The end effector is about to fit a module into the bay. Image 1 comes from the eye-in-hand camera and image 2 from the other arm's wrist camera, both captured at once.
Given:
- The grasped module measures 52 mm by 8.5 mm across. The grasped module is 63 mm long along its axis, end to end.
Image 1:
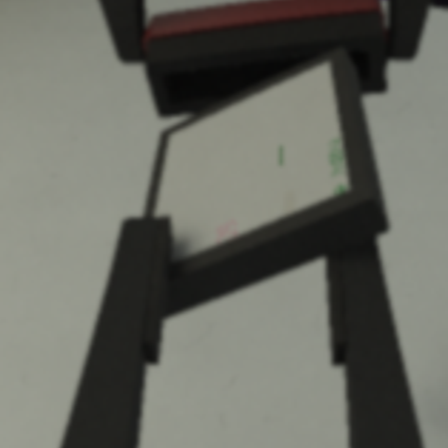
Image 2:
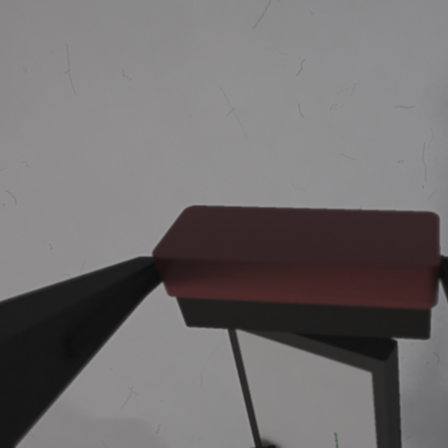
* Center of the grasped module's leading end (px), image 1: (255, 102)
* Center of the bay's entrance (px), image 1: (266, 77)
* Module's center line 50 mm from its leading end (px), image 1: (253, 224)
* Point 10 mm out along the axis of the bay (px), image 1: (266, 99)
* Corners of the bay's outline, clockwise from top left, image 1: (161, 75), (369, 50), (371, 81), (169, 105)
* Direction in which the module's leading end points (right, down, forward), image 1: [0.00, -0.64, 0.76]
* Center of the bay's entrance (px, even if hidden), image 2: (311, 306)
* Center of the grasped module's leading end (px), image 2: (305, 325)
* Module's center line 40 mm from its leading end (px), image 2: (320, 426)
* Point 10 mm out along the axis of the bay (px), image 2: (315, 333)
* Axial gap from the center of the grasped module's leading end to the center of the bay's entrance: 8.7 mm
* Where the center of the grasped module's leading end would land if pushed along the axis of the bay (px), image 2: (301, 302)
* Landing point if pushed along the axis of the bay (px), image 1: (256, 83)

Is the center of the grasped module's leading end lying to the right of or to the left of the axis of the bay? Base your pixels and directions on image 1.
Left

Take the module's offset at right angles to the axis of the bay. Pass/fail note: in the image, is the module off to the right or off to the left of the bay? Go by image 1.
Off to the left

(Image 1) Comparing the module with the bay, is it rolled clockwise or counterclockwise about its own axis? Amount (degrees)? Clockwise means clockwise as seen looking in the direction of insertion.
Counterclockwise, 19 deg

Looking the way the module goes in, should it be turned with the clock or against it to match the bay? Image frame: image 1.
With it

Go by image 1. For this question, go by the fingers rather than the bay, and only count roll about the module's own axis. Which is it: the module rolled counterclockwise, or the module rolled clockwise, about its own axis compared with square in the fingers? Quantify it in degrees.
Counterclockwise, 28 deg

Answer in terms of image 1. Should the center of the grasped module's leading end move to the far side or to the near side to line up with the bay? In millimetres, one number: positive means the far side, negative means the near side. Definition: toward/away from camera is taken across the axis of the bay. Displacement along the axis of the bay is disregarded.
-1.9

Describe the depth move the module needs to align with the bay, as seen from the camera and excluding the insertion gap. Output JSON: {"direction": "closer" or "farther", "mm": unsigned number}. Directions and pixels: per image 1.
{"direction": "closer", "mm": 1.9}

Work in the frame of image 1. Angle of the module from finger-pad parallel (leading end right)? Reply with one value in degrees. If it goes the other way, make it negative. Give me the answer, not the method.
0

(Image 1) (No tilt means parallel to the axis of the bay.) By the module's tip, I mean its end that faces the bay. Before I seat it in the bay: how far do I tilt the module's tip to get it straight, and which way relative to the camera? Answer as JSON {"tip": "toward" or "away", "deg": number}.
{"tip": "toward", "deg": 7}

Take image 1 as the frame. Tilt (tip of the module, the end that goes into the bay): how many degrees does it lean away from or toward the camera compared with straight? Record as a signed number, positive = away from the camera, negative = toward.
7°

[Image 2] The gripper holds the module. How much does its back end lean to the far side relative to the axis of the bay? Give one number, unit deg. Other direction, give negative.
-7
